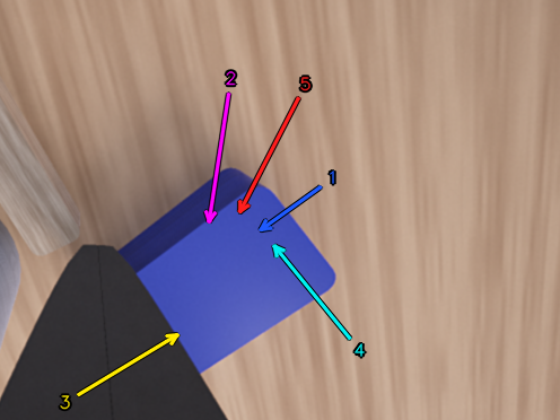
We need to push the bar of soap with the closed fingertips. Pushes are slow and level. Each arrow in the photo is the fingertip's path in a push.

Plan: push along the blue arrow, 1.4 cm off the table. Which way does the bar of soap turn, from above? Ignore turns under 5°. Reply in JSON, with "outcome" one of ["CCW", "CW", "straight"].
{"outcome": "straight"}
